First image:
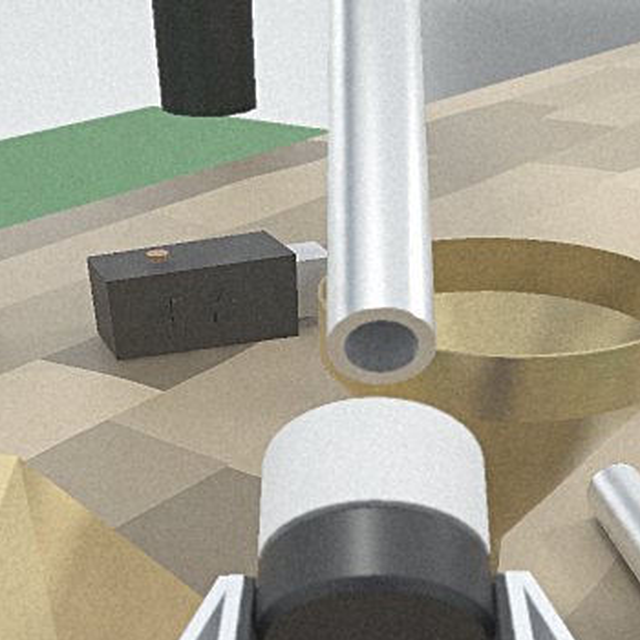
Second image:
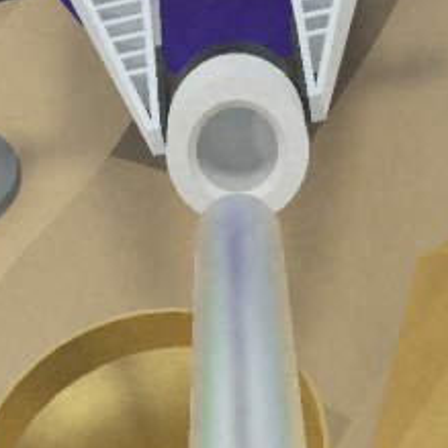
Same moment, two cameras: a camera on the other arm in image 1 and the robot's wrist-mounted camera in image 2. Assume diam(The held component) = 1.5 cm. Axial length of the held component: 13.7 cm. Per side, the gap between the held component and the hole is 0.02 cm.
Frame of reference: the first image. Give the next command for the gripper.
Shift the held component 1.3 mm to the left and 5.3 mm toward the viewer. Then push it straight in.
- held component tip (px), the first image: [381, 347]
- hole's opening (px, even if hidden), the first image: [372, 472]
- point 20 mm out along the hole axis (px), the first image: [371, 348]
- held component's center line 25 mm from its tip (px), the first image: [378, 215]
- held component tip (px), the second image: [238, 237]
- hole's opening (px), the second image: [237, 153]
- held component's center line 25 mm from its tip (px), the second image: [240, 296]
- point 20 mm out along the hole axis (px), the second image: [239, 194]
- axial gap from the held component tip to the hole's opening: 25.3 mm
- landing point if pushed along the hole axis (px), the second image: [235, 183]
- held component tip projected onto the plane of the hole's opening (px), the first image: [383, 499]
